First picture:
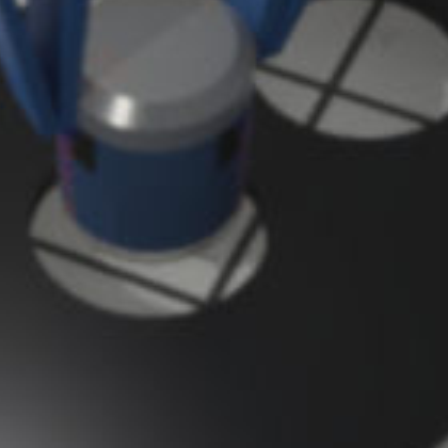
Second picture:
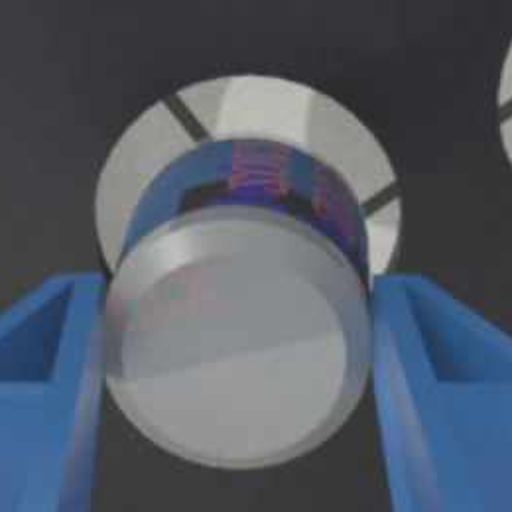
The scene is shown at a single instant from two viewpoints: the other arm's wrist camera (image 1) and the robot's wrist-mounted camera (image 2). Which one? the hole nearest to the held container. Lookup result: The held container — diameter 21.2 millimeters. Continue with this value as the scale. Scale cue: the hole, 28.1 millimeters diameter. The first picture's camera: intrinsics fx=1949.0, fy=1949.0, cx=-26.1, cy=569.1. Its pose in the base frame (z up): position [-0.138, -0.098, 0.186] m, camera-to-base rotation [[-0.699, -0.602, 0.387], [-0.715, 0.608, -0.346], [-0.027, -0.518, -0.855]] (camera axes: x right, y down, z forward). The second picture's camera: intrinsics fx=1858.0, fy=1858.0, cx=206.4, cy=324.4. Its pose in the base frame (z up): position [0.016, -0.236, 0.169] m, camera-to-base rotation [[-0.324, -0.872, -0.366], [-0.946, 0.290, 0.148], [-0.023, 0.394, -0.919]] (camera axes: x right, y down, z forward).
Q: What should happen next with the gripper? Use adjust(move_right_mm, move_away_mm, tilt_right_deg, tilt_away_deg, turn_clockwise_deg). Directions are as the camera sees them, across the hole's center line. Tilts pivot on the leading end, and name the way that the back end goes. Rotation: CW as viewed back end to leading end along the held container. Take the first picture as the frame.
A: adjust(-0.1, -0.2, 2, 2, 0)
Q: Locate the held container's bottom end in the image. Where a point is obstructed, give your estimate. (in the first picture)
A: x=151, y=202
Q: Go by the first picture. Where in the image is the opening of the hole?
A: x=148, y=221
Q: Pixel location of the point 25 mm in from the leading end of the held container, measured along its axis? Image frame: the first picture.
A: x=154, y=45
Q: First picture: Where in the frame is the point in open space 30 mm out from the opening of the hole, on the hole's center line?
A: x=163, y=28
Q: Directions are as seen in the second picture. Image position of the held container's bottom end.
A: x=249, y=237
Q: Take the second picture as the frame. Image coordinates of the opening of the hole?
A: x=247, y=226
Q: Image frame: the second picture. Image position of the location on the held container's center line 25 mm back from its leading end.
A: x=233, y=354
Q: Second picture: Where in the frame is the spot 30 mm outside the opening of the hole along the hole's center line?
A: x=246, y=362
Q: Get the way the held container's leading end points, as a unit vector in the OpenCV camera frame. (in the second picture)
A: [0.07, -0.40, 0.91]
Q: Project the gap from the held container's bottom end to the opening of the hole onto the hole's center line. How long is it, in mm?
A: 3 mm
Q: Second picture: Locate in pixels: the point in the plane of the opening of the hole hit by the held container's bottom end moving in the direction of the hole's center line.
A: x=249, y=225
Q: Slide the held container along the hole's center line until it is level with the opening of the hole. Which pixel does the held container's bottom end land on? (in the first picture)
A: x=150, y=220
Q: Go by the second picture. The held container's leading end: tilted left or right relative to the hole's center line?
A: Right
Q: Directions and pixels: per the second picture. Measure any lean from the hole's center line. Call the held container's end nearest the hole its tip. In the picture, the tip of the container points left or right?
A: right
